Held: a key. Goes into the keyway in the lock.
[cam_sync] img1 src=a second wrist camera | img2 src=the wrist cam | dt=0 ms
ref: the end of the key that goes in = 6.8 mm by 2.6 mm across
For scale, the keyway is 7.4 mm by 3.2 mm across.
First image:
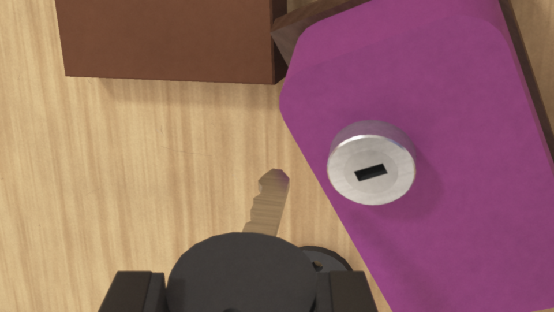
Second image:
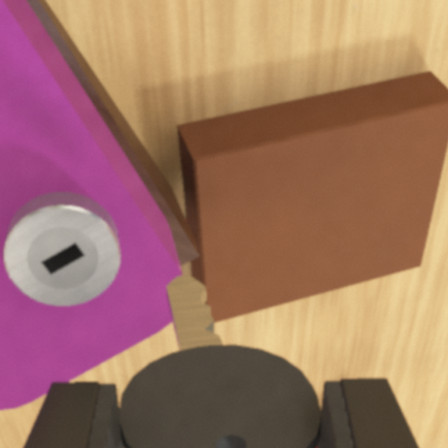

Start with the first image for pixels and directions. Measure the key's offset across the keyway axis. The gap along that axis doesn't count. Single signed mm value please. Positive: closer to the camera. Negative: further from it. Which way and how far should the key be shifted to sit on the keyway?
-1
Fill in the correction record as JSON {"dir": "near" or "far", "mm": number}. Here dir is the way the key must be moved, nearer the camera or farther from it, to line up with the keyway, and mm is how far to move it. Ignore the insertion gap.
{"dir": "far", "mm": 1}
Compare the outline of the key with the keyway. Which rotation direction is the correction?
Counterclockwise
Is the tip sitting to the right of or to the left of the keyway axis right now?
Left
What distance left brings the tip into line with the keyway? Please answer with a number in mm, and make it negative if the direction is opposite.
-21
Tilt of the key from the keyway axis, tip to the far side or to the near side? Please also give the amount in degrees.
Far side, 1°
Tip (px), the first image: [277, 173]
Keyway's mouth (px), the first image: [370, 172]
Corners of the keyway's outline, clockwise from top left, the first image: [353, 171], [382, 162], [388, 173], [358, 181]
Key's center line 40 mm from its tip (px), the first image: [237, 304]
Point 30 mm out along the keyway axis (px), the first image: [362, 263]
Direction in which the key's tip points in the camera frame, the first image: [0.18, -0.57, 0.80]
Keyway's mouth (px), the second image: [63, 258]
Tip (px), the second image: [183, 281]
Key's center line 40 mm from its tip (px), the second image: [224, 432]
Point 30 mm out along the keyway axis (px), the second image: [60, 352]
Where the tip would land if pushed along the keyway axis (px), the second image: [178, 262]
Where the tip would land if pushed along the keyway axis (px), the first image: [282, 153]
